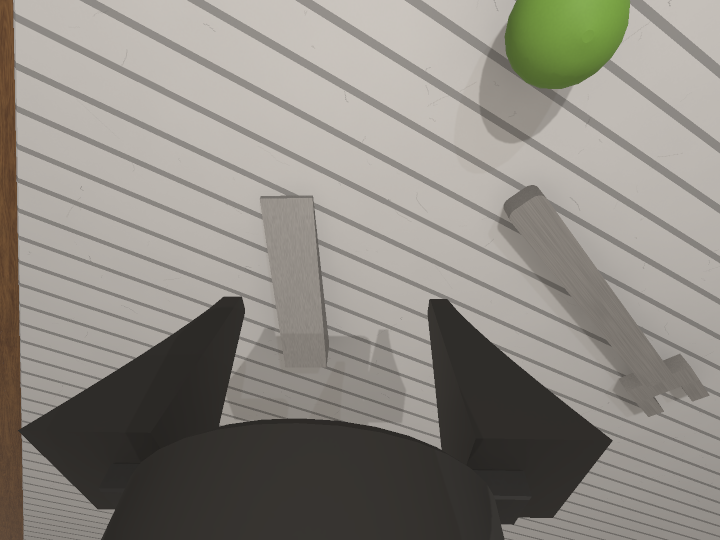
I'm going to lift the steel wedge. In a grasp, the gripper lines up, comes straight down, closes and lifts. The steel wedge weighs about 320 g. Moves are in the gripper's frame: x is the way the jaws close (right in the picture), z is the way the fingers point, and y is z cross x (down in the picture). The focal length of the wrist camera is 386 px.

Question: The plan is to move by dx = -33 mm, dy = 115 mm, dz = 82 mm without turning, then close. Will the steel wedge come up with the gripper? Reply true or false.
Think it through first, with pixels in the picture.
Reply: Open fingertips: (256, 343) and (347, 344)
Their height above the table: 8 mm
Way in: clear.
The fingers overlap it by 13 mm from their tips.
Width at the pads: 27 mm
Once gripped, the pads press on it head-on.
Weight: about 320 g
Center of mass: (301, 305), 36 mm horizontally from the middle of where it's gripped
The pads can hold that.
Answer: true
